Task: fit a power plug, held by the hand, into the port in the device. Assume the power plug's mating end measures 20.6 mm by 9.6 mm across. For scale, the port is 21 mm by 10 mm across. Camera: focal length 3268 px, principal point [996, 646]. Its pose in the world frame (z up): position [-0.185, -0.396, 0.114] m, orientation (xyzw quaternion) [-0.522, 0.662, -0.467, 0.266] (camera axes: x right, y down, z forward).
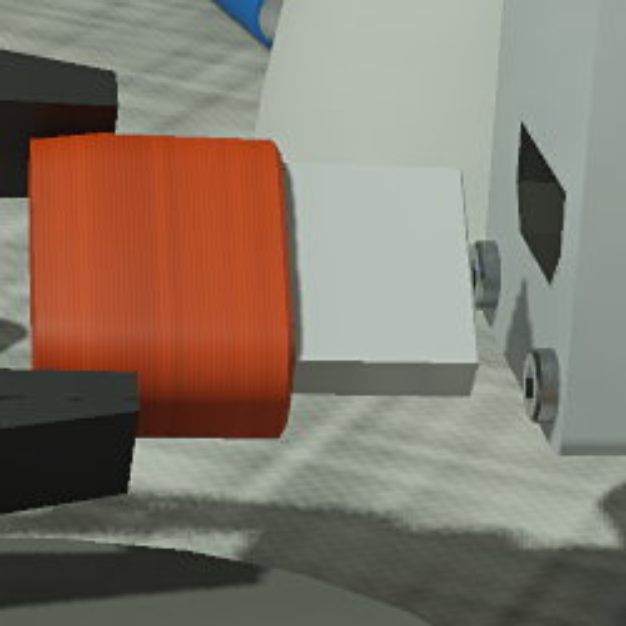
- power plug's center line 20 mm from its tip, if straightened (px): [238, 289]
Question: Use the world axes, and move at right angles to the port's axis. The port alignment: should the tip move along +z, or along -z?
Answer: +z
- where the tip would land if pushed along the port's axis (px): [552, 295]
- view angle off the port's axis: 78 degrees
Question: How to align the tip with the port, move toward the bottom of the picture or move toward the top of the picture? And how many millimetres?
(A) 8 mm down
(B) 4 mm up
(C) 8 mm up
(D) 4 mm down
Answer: C
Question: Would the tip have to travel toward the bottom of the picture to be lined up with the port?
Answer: no
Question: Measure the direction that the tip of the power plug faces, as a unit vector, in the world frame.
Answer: [-0.03, -1.00, 0.01]
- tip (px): [464, 293]
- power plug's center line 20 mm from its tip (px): [238, 288]
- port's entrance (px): [539, 207]
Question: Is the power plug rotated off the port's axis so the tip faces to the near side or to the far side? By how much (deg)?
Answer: 2 degrees to the near side
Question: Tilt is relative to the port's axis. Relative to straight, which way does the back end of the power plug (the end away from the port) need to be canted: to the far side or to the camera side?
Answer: Camera side
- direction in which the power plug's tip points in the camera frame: [0.95, -0.01, 0.31]
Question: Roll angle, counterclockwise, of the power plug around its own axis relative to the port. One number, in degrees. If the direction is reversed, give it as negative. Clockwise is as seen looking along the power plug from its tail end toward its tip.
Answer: -37
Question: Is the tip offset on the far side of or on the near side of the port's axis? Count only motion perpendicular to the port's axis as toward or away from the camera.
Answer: near side
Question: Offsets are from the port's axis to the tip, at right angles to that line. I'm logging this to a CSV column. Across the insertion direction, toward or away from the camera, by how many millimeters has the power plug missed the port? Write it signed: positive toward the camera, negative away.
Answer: 6
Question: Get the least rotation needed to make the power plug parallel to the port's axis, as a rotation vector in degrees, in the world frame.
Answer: [0, 0, 2]
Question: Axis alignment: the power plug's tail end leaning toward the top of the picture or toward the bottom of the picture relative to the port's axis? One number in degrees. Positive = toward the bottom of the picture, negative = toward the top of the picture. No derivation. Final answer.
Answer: 0
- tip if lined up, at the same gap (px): [452, 205]
